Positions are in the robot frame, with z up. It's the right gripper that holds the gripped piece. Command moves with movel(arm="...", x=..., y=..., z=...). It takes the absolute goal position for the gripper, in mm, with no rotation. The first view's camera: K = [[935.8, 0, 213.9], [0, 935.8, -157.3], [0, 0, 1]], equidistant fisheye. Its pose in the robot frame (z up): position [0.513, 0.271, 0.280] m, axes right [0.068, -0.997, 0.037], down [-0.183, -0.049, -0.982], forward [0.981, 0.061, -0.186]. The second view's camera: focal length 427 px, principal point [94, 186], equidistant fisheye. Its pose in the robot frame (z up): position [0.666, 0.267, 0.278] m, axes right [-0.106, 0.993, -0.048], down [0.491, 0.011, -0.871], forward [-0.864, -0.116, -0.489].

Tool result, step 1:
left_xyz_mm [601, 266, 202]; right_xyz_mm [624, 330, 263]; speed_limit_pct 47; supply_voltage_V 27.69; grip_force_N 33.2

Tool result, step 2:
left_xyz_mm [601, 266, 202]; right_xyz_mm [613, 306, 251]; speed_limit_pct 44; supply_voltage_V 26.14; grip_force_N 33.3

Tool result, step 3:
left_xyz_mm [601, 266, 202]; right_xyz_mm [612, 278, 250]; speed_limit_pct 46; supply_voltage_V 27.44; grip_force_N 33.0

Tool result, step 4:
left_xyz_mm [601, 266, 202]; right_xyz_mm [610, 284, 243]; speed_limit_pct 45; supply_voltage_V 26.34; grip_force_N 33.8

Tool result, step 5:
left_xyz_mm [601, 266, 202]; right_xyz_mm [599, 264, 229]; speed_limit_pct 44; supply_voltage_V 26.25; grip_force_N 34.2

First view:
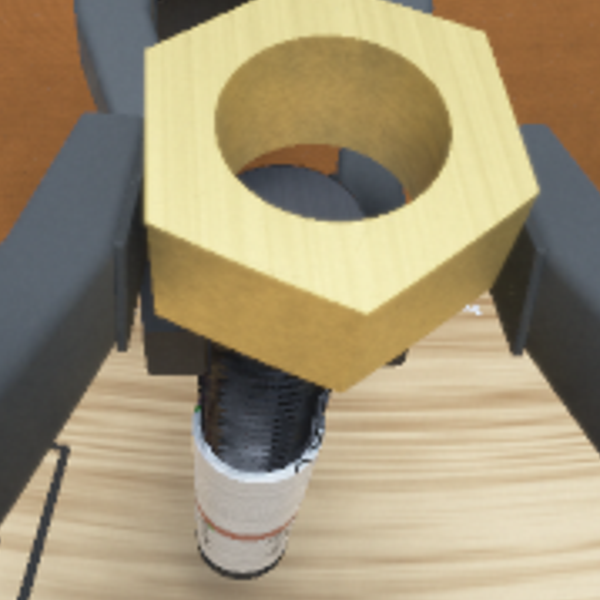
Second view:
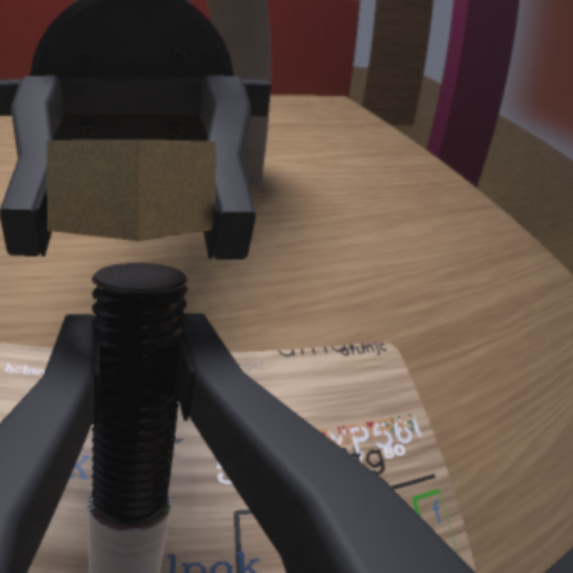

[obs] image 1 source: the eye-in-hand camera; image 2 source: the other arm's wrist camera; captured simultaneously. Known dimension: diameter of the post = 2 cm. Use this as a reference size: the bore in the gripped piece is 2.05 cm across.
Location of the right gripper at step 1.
[624, 330, 263]
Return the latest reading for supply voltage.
26.25 V
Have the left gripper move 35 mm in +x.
movel(arm="left", x=636, y=266, z=202)
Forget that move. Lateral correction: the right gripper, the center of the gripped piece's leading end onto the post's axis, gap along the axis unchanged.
movel(arm="right", x=604, y=267, z=231)
